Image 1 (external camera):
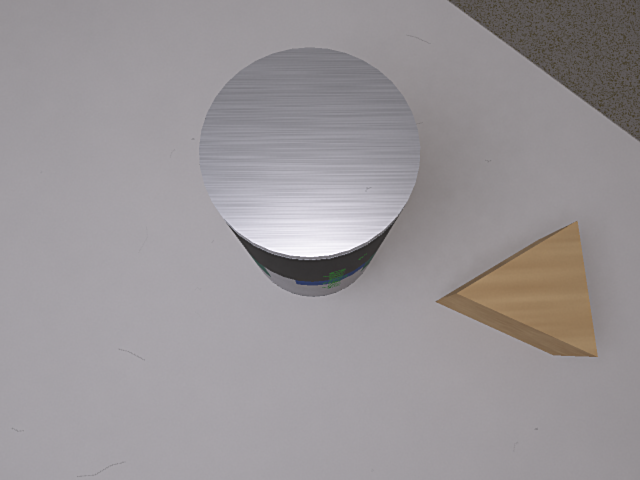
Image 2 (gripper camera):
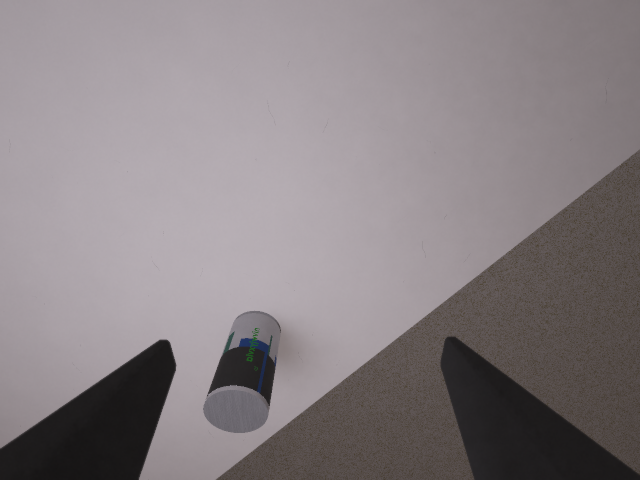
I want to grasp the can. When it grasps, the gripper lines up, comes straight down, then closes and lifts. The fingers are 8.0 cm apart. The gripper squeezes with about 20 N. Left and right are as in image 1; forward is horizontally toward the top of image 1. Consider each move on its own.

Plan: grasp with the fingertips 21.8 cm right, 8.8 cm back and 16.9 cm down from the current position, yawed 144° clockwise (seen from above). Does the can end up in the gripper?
Yes

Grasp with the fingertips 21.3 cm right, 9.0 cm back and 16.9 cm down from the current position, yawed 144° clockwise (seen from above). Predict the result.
It's held firmly, and lifts cleanly.

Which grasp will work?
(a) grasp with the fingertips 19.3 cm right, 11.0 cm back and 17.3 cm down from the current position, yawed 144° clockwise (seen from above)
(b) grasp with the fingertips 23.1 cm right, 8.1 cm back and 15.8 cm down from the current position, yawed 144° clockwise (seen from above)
(b)

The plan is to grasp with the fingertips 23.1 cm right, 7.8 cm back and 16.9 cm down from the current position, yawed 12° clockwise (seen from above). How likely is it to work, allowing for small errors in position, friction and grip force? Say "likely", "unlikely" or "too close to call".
likely

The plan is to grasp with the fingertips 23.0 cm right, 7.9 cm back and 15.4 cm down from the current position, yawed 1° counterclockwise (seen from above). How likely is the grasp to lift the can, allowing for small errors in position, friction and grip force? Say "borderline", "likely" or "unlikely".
likely

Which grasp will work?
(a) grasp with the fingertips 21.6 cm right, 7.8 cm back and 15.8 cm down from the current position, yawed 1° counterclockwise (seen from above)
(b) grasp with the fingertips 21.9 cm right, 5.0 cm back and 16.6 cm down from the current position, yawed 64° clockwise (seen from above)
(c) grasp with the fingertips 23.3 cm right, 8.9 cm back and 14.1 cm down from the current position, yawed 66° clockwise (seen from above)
(a)
